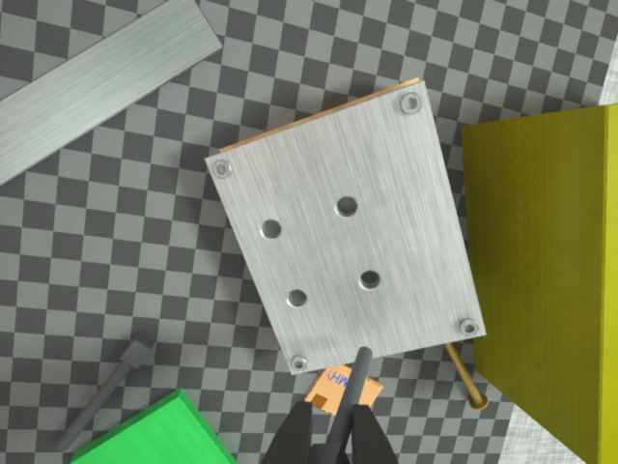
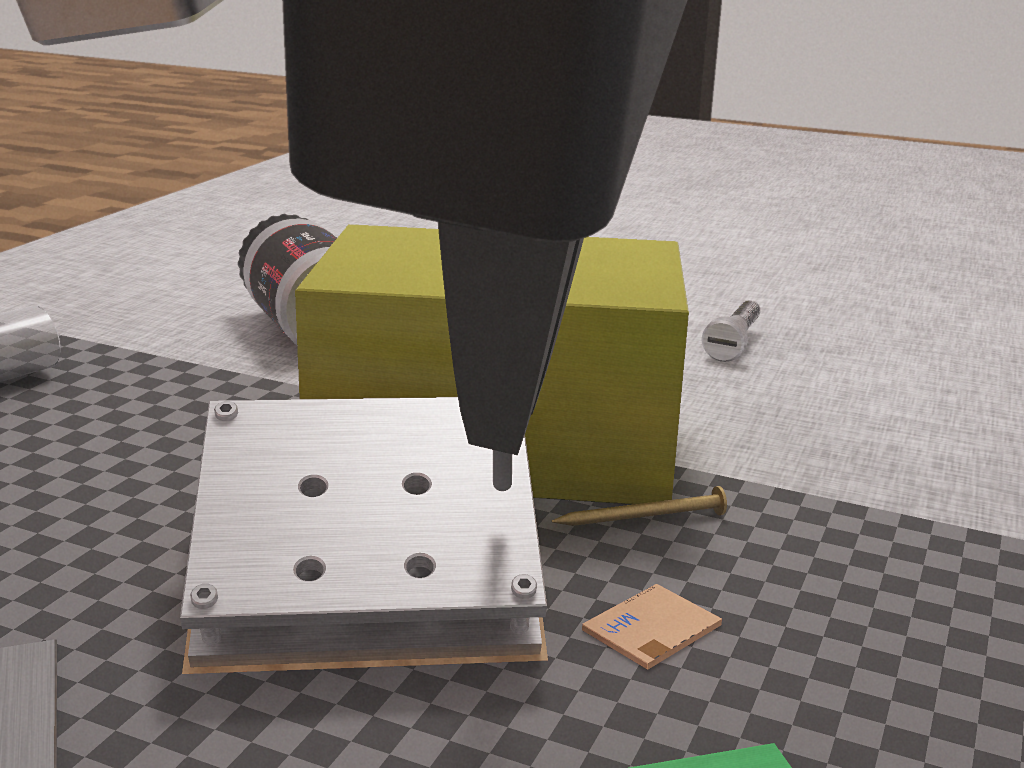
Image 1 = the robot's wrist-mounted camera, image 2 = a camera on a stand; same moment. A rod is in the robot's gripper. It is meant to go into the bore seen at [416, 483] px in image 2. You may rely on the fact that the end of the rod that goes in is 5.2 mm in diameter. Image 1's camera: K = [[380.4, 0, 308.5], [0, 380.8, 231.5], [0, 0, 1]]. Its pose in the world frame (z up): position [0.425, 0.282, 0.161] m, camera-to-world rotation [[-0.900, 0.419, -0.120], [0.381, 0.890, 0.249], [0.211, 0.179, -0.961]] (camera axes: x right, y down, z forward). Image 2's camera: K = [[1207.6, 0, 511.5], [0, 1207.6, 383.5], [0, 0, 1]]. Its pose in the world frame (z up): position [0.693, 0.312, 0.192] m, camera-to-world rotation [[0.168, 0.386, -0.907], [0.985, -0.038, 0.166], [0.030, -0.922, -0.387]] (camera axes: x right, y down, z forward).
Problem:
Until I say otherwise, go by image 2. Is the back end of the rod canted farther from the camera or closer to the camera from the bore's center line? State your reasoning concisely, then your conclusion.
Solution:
Tip at (502, 483)
10 mm back along its center line: (502, 463)
If it were straight, that would be at (504, 457)
The difference has a component of 5.0 px closer to the camera
At about 2.8 px/mm, that's 5.0 / 2.8 = 1.8 mm
Its back end leans asin(1.8 / 10) = 10° that way, so its tip points farther from the camera
So: closer
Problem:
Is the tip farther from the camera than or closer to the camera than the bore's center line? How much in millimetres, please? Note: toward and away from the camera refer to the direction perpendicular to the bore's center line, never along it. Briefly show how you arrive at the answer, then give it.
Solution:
Image 2: tip at (502, 483), bore at (416, 483)
Image 1: tip at (365, 352), bore at (370, 280)
Let g be the gap along the axis, d the offset away from image 2's camera, and s the offset to the right in image 2
s ≈ 23.3 mm
In image 2 it looks 0.3 mm out along the axis: 0.66 g + 0.75 d - 0.04 s = 0.3
In image 1 it looks -2.8 mm across the axis (right is positive): 0.99 d + 0.15 s = -2.8
Solving: g = 9.1 mm, d = -6.4 mm
So: closer, 6.4 mm
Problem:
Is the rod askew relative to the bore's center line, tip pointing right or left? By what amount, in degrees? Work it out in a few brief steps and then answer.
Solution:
Tip at (502, 483)
10 mm back along its center line: (502, 463)
If it were straight, that would be at (504, 457)
The difference has a component of 2.0 px left
At about 3.8 px/mm, that's 2.0 / 3.8 = 0.5 mm
Its back end leans asin(0.5 / 10) = 3° that way, so its tip points right
So: right, 3°
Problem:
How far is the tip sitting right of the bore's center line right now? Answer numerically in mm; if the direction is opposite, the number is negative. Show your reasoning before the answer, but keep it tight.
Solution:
Tip at (502, 483), bore at (416, 483)
Gap along the axis ≈ 9.0 mm
Pushed straight in, it lands at (500, 504)
Its miss has a component of 84.6 px right
Scale that way ≈ 3.63 px/mm
Offset = 84.6 / 3.63 = 23.3 mm
So: 23.3
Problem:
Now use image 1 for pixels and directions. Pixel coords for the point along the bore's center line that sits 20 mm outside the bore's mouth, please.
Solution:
(371, 307)
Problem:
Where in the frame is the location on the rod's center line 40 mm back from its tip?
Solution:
(338, 438)
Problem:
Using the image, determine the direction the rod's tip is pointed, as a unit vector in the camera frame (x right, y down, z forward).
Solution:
[0.31, -0.27, 0.91]
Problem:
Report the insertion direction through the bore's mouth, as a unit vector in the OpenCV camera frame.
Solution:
[0.13, -0.30, 0.95]
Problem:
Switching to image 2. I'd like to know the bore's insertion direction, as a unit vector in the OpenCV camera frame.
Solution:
[-0.06, 0.72, 0.69]
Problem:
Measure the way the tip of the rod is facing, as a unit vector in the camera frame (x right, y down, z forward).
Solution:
[-0.01, 0.59, 0.81]
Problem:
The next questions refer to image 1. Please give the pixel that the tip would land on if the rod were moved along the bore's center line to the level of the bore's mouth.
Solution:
(365, 338)
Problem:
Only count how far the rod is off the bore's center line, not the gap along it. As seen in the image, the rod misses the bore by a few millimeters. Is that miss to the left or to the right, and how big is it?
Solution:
To the left, 2.3 mm
